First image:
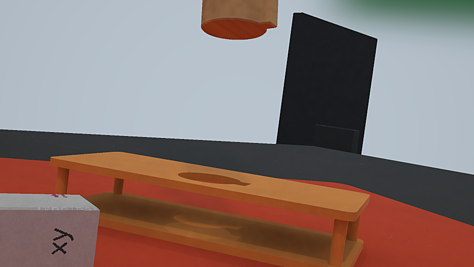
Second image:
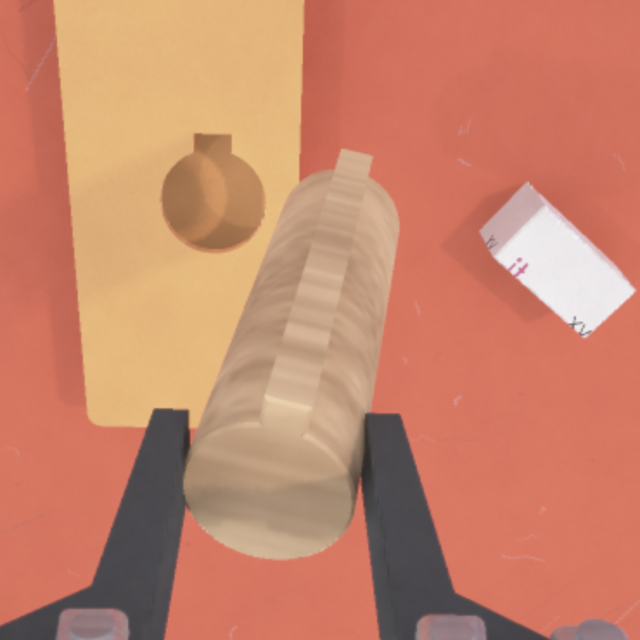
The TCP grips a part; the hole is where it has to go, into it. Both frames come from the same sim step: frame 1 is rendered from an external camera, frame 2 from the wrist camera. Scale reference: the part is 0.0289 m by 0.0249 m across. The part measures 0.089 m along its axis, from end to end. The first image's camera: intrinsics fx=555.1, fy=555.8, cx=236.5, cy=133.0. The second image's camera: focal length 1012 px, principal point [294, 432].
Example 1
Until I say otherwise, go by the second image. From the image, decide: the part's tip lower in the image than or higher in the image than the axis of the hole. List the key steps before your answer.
Tip at [339, 225], hole at [213, 202]
Gap along the axis ≈ 61.6 mm
Pushed straight in, it lands at [329, 153]
Its miss has a component of 48.7 px up in the image
Scale that way ≈ 3.75 px/mm
Offset = 48.7 / 3.75 = 13.0 mm
=> Higher
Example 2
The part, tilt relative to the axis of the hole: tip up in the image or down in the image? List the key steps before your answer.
Tip at [339, 225]
50 mm back along its center line: [306, 349]
If it were straight, that would be at [353, 316]
The difference has a component of 35.7 px down in the image
At about 5.48 px/mm, that's 35.7 / 5.48 = 6.5 mm
Its rear end leans asin(6.5 / 50) = 7° that way, so its tip points up in the image
=> Up
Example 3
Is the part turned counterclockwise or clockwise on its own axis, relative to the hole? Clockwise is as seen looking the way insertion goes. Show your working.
Across its tip, its midline runs from [285, 211] to [394, 238]
Matched to the hole, that would run from [284, 220] to [396, 229]
So it's rolled about 10° clockwise
=> Clockwise
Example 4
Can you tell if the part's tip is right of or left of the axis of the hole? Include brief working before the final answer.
Tip at [339, 225], hole at [213, 202]
Gap along the axis ≈ 61.6 mm
Pushed straight in, it lands at [329, 153]
Its miss has a component of 116.9 px right
Scale that way ≈ 3.76 px/mm
Offset = 116.9 / 3.76 = 31.1 mm
=> Right
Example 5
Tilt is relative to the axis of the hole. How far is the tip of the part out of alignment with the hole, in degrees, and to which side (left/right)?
9 degrees, right
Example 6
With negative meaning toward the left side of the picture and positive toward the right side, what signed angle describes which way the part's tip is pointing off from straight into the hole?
+9°
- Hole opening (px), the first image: [209, 178]
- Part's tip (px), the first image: [233, 30]
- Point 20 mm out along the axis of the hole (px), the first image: [215, 133]
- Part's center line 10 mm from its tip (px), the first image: [235, 4]
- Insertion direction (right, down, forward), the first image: [-0.13, 0.99, 0.05]
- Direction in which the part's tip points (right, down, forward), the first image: [-0.05, 0.99, -0.13]
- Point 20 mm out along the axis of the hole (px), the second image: [208, 225]
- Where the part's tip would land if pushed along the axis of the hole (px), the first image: [213, 190]
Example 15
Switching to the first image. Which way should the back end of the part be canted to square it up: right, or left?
It should be canted right.
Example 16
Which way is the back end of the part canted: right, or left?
It's canted left.
